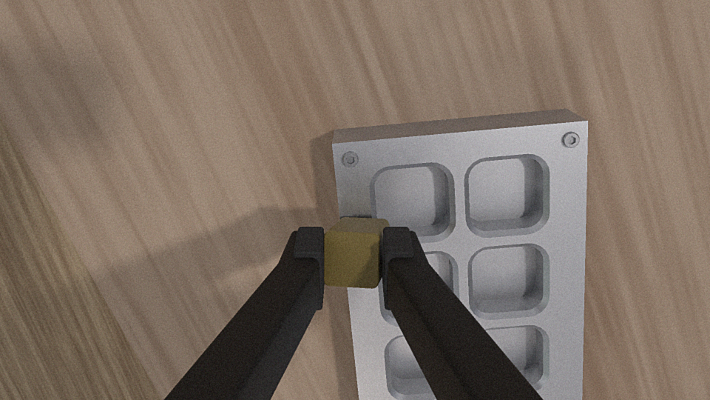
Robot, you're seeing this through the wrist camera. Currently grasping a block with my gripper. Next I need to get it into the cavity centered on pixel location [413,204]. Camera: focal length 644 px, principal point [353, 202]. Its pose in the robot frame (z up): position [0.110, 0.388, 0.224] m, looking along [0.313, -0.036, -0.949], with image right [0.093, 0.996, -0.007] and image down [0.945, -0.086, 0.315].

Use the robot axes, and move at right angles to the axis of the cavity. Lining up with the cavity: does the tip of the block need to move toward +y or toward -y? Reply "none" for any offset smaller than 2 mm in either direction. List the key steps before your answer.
Move to the right ≈ 17.6 mm, along [-0.04, 1.00, 0.00]
Move further from the camera ≈ -9.5 mm, along [1.00, 0.04, 0.00]
y: 17.6 × 1.0 + -9.5 × 0.04 = 17.2 mm
Answer: +y
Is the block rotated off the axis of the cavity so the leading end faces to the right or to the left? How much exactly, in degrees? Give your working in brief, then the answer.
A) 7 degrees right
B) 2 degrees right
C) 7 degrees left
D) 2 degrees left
Leading end at [364, 242]
20 mm back along its center line: [354, 255]
If it were straight, that would be at [364, 267]
The difference has a component of 8.7 px to the left
At about 3.33 px/mm, that's 8.7 / 3.33 = 2.6 mm
Its rear end leans asin(2.6 / 20) = 7° that way, so its leading end points to the right
Answer: A
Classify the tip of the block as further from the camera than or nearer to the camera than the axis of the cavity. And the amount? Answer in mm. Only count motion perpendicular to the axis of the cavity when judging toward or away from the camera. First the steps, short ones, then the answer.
Leading end at [364, 242], cavity at [413, 204]
Gap along the axis ≈ 3.9 mm
Pushed straight in, it lands at [363, 238]
Its miss has a component of 26.8 px further from the camera
Scale that way ≈ 2.83 px/mm
Offset = 26.8 / 2.83 = 9.5 mm
Answer: further, 9.5 mm
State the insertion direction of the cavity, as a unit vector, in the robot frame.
[0.00, 0.00, -1.00]
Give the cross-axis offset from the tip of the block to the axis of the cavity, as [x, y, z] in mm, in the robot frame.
[-10.2, 17.1, 0.0]
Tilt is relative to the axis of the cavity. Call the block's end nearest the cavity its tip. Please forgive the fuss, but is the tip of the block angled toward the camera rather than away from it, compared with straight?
No
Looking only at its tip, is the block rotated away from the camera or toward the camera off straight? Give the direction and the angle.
Away from the camera, 11°
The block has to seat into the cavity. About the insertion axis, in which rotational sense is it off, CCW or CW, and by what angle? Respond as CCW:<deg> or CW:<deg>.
CW:5
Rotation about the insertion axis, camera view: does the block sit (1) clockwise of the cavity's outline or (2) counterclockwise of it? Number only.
1
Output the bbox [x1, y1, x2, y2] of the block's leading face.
[339, 216, 389, 268]
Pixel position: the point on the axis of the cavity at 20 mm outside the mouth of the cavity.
[418, 226]
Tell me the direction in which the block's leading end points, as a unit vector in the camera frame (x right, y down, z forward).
[0.16, -0.14, 0.98]
